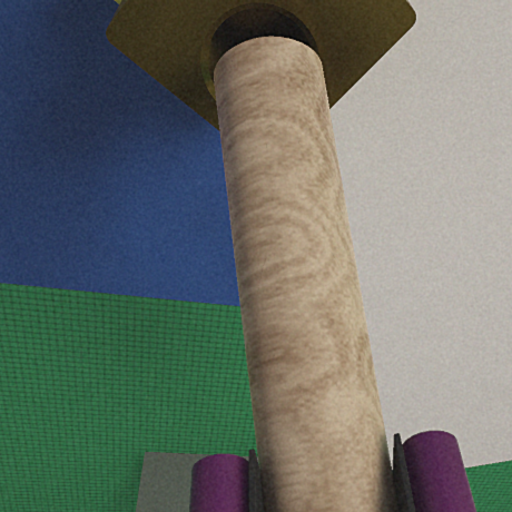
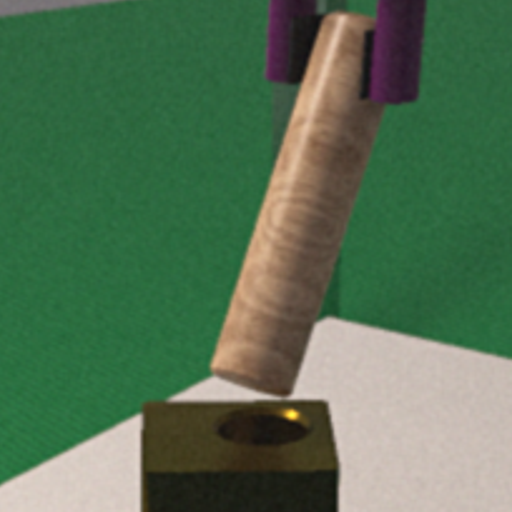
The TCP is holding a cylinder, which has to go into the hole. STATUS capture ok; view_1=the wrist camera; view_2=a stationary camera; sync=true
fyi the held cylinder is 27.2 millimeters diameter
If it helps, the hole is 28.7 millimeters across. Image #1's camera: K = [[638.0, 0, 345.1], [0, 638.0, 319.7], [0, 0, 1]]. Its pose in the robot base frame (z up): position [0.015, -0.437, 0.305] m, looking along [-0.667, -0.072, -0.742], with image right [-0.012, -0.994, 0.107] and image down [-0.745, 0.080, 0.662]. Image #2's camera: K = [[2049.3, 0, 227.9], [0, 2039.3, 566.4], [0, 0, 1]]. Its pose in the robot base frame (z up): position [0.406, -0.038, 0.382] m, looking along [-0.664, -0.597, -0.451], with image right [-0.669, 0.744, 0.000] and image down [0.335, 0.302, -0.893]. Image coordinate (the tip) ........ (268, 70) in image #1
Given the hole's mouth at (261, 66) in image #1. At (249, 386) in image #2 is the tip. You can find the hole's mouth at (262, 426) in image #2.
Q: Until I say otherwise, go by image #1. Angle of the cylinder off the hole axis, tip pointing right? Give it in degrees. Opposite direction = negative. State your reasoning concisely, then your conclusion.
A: Tip at (268, 70)
50 mm back along its center line: (294, 254)
If it were straight, that would be at (272, 167)
The difference has a component of 21.9 px right
At about 4.78 px/mm, that's 21.9 / 4.78 = 4.6 mm
Its back end leans asin(4.6 / 50) = 5° that way, so its tip points left
Answer: -5
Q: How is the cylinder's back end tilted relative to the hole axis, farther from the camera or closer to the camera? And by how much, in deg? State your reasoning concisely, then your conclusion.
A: Tip at (268, 70)
50 mm back along its center line: (294, 254)
If it were straight, that would be at (272, 167)
The difference has a component of 106.2 px farther from the camera
At about 4.08 px/mm, that's 106.2 / 4.08 = 26.0 mm
Its back end leans asin(26.0 / 50) = 31° that way, so its tip points closer to the camera
Answer: Farther, 31°
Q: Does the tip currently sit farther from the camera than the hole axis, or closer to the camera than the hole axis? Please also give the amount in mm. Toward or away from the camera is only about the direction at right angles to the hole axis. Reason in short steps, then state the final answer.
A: Image #1: tip at (268, 70), hole at (261, 66)
Image #2: tip at (249, 386), hole at (262, 426)
Let g be the gap along the axis, d the offset away from image #1's camera, and s the offset to the right in image #1
s ≈ 1.7 mm
In image #1 it looks 1.0 mm out along the axis: 0.34 g + 0.94 d - 0.01 s = 1.0
In image #2 it looks 12.6 mm out along the axis: 0.92 g + 0.28 d + 0.27 s = 12.6
Solving: g = 14.5 mm, d = -4.1 mm
Answer: Closer, 4.1 mm
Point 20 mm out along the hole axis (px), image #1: (262, 96)
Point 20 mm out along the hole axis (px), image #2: (263, 367)
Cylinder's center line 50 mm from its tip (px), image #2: (298, 235)
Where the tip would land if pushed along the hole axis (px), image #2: (249, 428)
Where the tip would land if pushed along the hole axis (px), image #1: (267, 50)
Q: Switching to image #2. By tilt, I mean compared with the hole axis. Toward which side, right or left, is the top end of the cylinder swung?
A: right
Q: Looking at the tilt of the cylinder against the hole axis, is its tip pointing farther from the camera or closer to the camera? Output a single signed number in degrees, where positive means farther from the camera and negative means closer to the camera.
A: -27
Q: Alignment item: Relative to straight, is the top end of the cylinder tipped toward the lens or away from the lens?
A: The top end is tipped 27° away from the lens.
